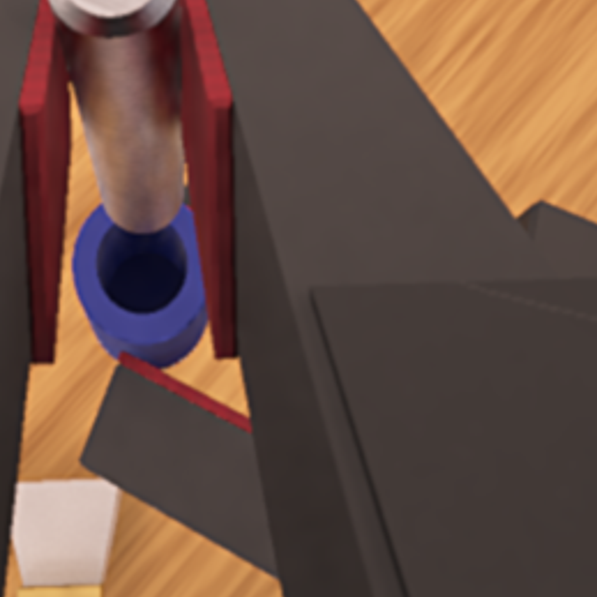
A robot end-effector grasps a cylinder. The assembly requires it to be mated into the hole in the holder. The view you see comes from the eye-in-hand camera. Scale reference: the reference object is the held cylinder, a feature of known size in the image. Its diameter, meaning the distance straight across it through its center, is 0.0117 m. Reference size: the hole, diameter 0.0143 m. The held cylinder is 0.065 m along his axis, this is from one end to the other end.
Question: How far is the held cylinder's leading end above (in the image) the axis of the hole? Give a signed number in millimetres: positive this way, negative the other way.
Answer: +4

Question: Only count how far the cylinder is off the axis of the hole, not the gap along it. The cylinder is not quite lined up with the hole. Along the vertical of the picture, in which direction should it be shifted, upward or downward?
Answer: Downward

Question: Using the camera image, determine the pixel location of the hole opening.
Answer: (141, 262)

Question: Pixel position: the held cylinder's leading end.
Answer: (142, 190)

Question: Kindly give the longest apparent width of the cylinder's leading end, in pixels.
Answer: 67 px

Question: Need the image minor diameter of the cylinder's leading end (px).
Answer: 63 px

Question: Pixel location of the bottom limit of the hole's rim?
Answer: (142, 314)

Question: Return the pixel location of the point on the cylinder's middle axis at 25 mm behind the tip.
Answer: (134, 128)

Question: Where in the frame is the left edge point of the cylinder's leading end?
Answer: (111, 191)

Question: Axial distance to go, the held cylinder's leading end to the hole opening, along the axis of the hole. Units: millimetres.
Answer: Unclear from nearly end-on: roughly 18 to 36 mm. A side view would settle it.

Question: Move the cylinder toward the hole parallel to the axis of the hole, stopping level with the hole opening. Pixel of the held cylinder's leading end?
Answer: (148, 231)

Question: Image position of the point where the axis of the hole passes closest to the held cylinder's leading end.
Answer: (135, 224)

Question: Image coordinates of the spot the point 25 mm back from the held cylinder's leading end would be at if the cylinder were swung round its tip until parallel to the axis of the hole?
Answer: (134, 128)
